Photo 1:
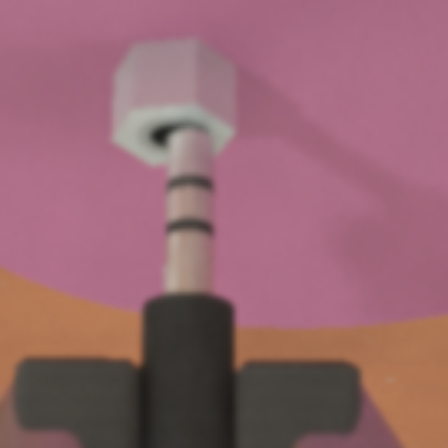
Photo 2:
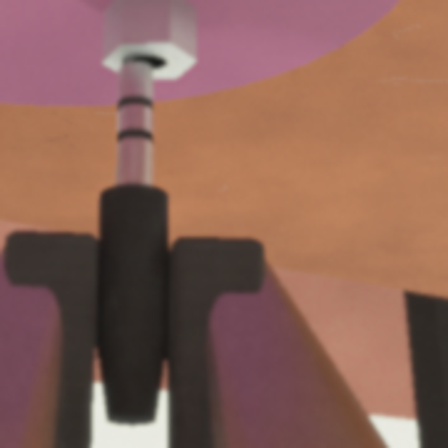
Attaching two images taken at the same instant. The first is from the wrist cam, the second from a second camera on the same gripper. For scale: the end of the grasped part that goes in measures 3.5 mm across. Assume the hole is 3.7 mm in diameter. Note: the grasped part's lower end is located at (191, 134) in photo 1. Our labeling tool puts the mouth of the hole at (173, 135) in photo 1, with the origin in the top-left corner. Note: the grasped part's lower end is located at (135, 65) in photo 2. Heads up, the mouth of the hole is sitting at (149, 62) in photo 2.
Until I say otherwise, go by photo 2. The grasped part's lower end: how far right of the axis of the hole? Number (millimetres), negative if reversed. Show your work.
Leading end at (135, 65), hole at (149, 62)
Gap along the axis ≈ 0.2 mm
Pushed straight in, it lands at (135, 63)
Its miss has a component of 13.6 px left
Scale that way ≈ 9.88 px/mm
Offset = 13.6 / 9.88 = 1.4 mm
=> -1.4
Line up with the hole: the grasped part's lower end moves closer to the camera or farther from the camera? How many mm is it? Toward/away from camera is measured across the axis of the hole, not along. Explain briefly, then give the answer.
Photo 2: leading end at (135, 65), hole at (149, 62)
Photo 1: leading end at (191, 134), hole at (173, 135)
Let g be the gap along the axis, d the offset away from photo 2's camera, and s the offset to the right in photo 2
s ≈ -1.4 mm
In photo 2 it looks 0.4 mm out along the axis: 0.91 g + 0.42 d = 0.4
In photo 1 it looks -0.1 mm out along the axis: 0.86 g - 0.52 d + 0.04 s = -0.1
Solving: g = 0.2 mm, d = 0.5 mm
=> 0.5 mm closer
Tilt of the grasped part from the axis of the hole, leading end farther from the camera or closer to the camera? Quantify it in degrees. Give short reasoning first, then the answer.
Leading end at (135, 65)
30 mm back along its center line: (131, 370)
If it were straight, that would be at (129, 375)
The difference has a component of 3.8 px closer to the camera
At about 2.26 px/mm, that's 3.8 / 2.26 = 1.7 mm
Its tail end leans asin(1.7 / 30) = 3° that way, so its leading end points farther from the camera
=> 3° farther
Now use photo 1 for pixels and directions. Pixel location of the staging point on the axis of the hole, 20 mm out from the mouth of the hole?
(168, 385)
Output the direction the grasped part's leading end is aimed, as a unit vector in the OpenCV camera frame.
[0.01, -0.83, 0.56]
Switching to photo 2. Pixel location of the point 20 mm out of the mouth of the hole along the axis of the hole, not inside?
(146, 259)
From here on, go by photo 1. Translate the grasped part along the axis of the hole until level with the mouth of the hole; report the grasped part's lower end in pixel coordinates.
(191, 132)
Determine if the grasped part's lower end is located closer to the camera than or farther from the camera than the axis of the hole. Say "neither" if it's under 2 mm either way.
neither
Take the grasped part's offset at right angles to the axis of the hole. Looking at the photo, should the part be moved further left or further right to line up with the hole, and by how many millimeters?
Further left, 1.3 mm
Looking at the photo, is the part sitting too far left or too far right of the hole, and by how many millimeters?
Too far right, 1.3 mm
